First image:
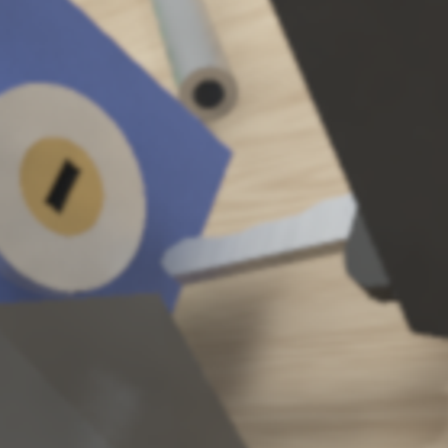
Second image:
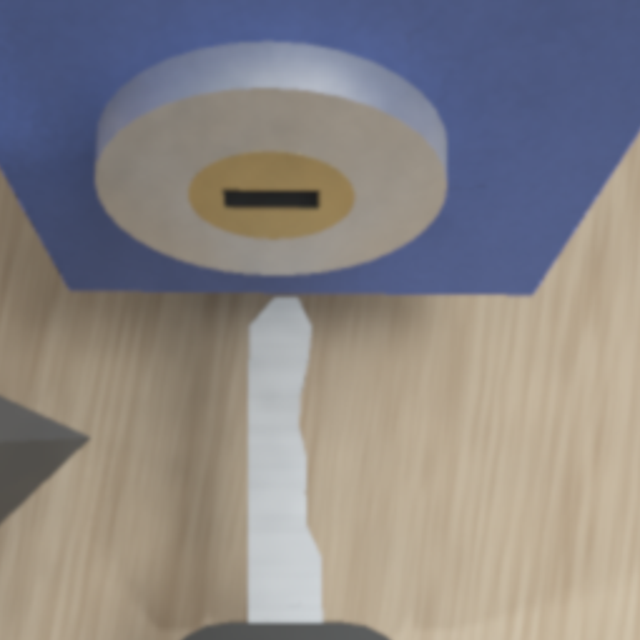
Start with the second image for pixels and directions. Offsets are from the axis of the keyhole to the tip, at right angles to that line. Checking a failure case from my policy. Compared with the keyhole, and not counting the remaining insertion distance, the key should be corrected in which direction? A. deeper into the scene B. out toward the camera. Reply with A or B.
B

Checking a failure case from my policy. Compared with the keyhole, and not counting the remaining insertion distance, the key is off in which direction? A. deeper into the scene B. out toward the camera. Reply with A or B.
A

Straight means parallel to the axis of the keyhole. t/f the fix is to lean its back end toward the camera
true

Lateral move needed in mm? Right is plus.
-1.4 mm

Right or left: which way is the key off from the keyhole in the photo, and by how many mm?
Right, 1.4 mm

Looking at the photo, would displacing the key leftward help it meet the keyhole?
Yes
